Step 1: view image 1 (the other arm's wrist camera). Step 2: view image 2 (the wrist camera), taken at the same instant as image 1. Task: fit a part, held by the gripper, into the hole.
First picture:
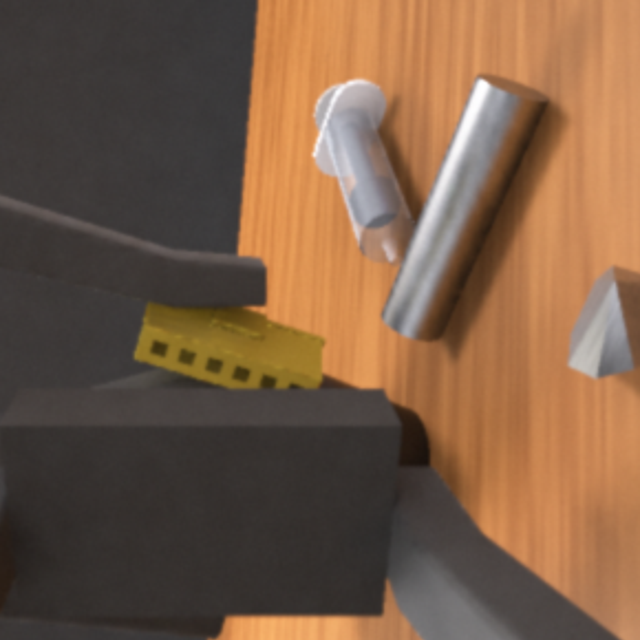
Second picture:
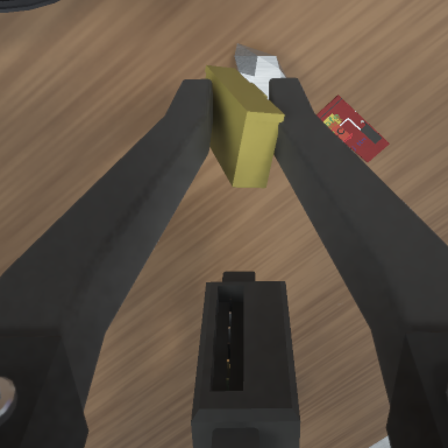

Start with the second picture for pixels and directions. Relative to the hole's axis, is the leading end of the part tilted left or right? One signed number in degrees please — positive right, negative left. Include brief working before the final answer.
Leading end at (227, 153)
10 mm back along its center line: (233, 119)
If it were straight, that would be at (226, 119)
The difference has a component of 7.7 px right
At about 3.79 px/mm, that's 7.7 / 3.79 = 2.0 mm
Its tail end leans asin(2.0 / 10) = 12° that way, so its leading end points left
Final answer: -12
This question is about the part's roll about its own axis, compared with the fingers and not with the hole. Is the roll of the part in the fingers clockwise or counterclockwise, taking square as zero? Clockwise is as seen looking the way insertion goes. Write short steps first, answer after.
Across its leading end, its midline runs from (212, 152) to (242, 154)
Square in the fingers, that would run from (211, 150) to (242, 156)
So it's rolled about 18° counterclockwise
Final answer: counterclockwise
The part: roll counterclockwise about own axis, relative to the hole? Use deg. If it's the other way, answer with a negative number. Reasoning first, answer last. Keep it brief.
Across its leading end, its midline runs from (212, 152) to (242, 154)
Matched to the hole, that would run from (211, 150) to (242, 156)
So it's rolled about 17° counterclockwise
Final answer: 17
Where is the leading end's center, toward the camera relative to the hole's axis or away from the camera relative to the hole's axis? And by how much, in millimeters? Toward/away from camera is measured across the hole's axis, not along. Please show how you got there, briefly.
The second picture: leading end at (227, 153), hole at (229, 331)
The first picture: leading end at (227, 370), hole at (213, 506)
Let g be the gap along the axis, d the offset away from the second picture's camera, and s the offset to the right in the second picture
s ≈ 1.4 mm
In the second picture it looks 43.3 mm out along the axis: 0.68 g + 0.73 d = 43.3
In the first picture it looks 2.7 mm across the axis (right is positive): 1.0 d + 0.05 s = 2.7
Solving: g = 60.9 mm, d = 2.6 mm
Final answer: away, 2.6 mm
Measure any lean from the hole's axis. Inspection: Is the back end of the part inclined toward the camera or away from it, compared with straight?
The back end is inclined 5° away from the camera.
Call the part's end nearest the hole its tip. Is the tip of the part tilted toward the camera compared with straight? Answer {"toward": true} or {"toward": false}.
{"toward": true}
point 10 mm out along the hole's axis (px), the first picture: (213, 478)
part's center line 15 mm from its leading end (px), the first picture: (233, 336)
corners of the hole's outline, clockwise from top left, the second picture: (217, 285), (244, 285), (243, 390), (209, 391)
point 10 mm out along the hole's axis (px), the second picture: (228, 306)
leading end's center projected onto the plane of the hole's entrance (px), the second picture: (233, 324)
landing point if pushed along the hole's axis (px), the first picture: (231, 499)
